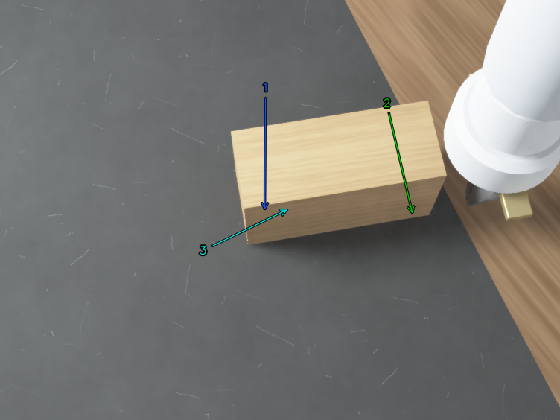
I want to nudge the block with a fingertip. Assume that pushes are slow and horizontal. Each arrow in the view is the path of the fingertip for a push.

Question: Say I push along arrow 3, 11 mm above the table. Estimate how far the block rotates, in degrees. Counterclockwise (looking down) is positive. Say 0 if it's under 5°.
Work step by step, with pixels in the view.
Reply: The push goes from (212, 245) to (286, 210).
In the view, it goes mostly right.
The center of mass is at (334, 175). Projected to the push's height, it's at (332, 188).
The push's line passes through the center of mass.
Pushing right, through the center of mass, slides it with almost no turn.
Answer: 0
